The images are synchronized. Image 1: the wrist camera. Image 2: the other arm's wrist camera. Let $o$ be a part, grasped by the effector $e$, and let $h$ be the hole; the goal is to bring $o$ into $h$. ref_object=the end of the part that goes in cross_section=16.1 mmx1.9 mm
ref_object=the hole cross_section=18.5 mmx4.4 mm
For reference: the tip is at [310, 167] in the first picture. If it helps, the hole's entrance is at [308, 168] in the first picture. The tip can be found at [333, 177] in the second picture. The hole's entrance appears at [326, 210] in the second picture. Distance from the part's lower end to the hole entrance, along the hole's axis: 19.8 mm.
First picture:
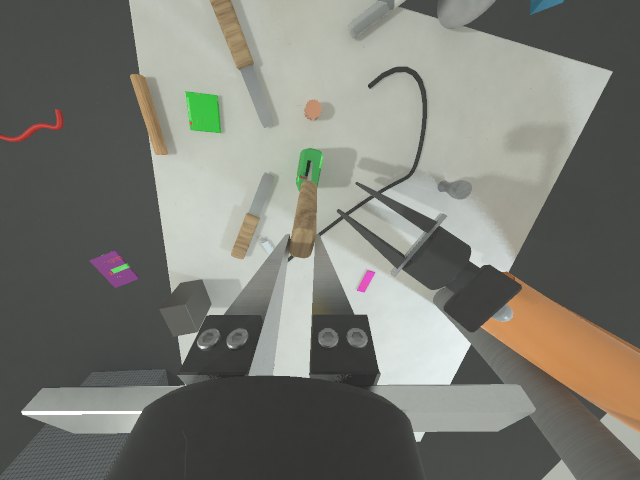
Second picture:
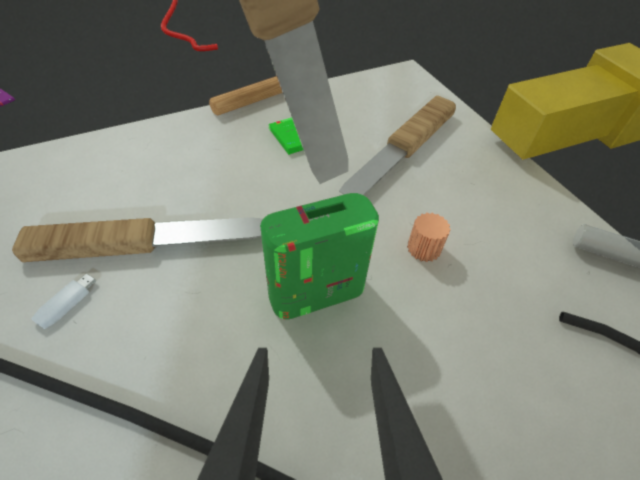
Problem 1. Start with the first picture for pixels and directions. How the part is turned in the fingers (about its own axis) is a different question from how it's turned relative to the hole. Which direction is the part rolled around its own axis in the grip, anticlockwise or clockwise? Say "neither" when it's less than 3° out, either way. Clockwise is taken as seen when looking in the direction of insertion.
Clockwise
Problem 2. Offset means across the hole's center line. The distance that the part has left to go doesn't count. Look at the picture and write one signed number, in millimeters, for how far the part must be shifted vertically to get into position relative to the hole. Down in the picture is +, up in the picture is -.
+2 mm
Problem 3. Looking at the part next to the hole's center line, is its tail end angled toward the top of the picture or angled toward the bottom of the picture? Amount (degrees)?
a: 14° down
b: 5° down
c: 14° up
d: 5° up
a
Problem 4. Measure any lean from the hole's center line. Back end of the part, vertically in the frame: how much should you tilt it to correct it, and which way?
14°, up
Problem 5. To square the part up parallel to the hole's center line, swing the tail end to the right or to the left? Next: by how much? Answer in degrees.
Right, 8°
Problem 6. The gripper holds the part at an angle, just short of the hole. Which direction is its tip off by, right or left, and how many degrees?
Right, 8 degrees
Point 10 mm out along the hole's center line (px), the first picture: [309, 169]
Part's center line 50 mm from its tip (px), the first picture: [308, 185]
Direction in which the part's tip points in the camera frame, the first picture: [0.00, -0.59, 0.80]
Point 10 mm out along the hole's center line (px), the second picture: [327, 194]
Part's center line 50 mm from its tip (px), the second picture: [300, 70]
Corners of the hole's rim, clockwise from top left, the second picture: [305, 212], [343, 202], [346, 208], [309, 218]
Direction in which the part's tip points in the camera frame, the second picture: [0.25, 0.60, 0.76]
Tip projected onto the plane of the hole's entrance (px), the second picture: [331, 209]
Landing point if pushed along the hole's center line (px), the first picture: [308, 166]
